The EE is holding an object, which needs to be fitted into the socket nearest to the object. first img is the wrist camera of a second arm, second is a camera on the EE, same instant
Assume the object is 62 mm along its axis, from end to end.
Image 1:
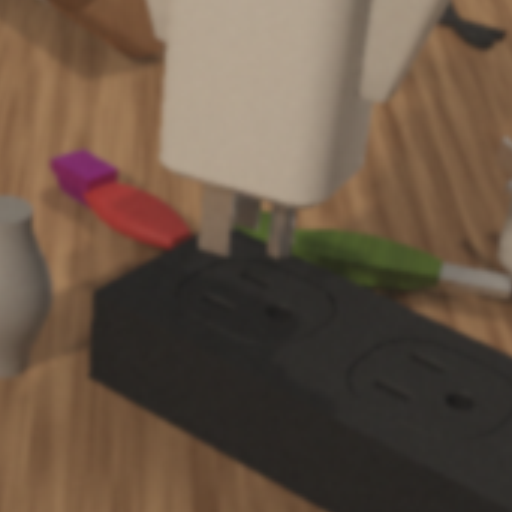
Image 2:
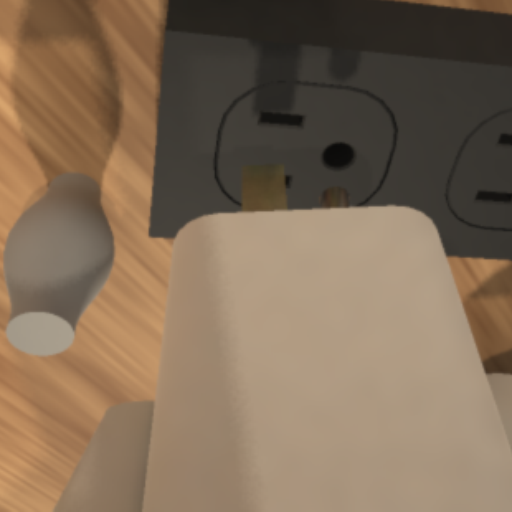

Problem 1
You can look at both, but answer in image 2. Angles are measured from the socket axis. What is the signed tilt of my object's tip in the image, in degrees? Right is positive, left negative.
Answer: 2°

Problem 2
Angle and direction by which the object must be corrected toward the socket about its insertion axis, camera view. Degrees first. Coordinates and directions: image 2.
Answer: 10° clockwise

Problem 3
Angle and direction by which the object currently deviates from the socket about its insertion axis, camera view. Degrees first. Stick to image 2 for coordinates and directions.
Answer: 10° counterclockwise

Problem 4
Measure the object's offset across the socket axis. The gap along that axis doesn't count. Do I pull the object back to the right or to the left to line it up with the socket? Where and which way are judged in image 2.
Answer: right

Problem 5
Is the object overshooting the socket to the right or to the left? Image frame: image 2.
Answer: left
